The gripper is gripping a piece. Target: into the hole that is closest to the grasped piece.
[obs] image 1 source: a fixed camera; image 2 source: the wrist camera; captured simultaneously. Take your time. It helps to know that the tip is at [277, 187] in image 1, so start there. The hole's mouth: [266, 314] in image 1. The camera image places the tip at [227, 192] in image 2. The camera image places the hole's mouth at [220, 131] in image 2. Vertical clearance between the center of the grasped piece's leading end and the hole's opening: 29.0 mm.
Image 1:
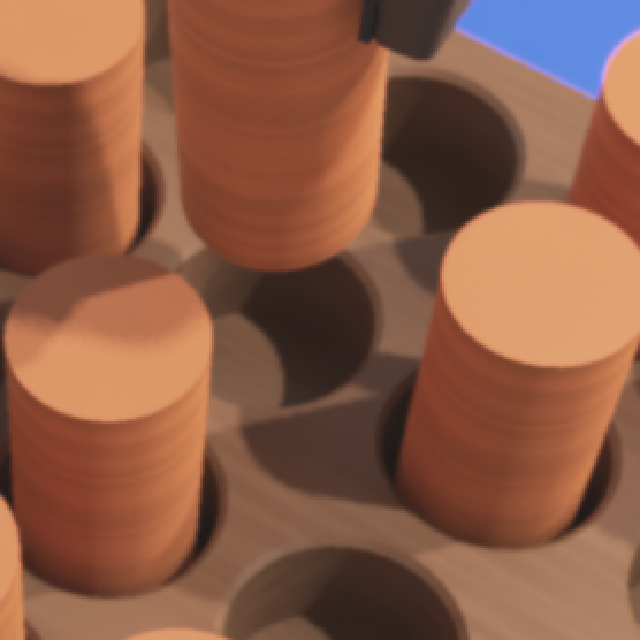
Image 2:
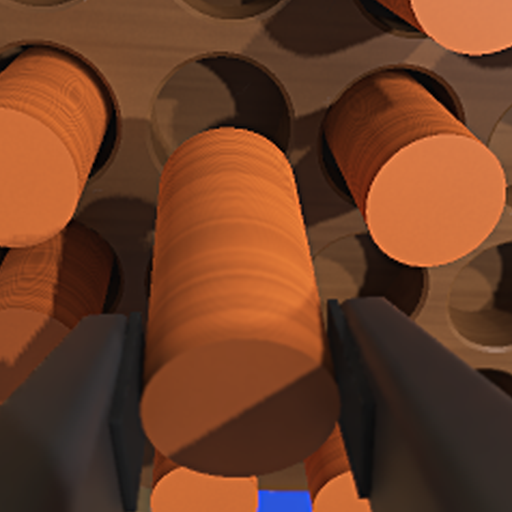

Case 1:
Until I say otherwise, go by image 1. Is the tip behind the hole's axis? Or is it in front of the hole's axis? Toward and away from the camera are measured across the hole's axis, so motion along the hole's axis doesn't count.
In front
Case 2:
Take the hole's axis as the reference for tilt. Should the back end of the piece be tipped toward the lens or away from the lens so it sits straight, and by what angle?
Away from the lens, 7°
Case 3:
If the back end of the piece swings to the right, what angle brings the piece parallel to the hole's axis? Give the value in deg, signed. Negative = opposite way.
3
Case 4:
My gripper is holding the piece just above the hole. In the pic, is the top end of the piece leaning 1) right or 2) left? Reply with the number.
2
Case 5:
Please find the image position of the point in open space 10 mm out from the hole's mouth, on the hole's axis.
[271, 268]
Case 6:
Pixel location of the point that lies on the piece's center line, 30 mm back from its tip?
[278, 37]
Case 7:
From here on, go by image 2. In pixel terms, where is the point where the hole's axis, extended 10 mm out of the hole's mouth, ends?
[221, 146]
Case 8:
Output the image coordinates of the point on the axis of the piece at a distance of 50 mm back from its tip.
[239, 390]
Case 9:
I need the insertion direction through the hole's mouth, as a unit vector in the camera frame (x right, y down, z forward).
[-0.04, -0.54, 0.84]
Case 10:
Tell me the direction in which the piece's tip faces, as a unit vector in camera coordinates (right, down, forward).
[-0.04, -0.65, 0.76]
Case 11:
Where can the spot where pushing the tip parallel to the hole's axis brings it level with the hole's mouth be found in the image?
[223, 142]
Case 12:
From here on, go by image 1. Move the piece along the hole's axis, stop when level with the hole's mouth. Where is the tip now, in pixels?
[261, 327]
